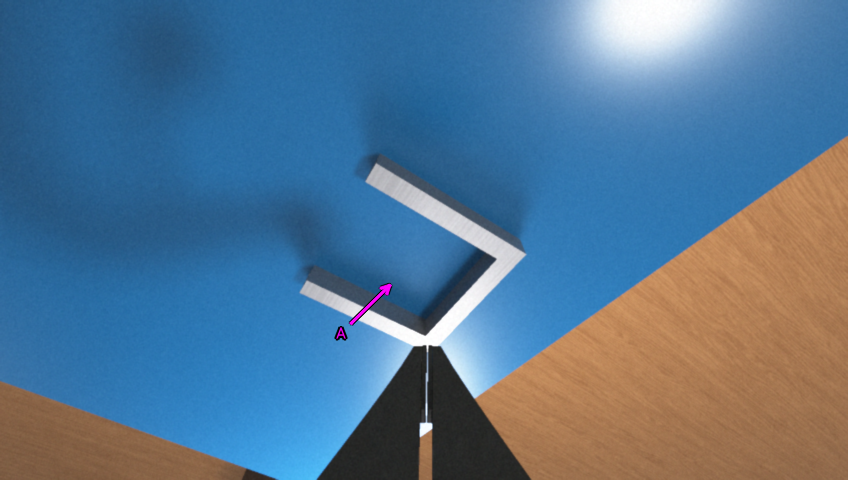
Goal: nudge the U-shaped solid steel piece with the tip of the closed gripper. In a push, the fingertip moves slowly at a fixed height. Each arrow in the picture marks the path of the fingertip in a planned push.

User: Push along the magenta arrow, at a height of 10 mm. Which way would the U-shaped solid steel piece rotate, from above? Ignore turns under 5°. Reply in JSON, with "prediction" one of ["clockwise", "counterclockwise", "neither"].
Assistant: {"prediction": "clockwise"}
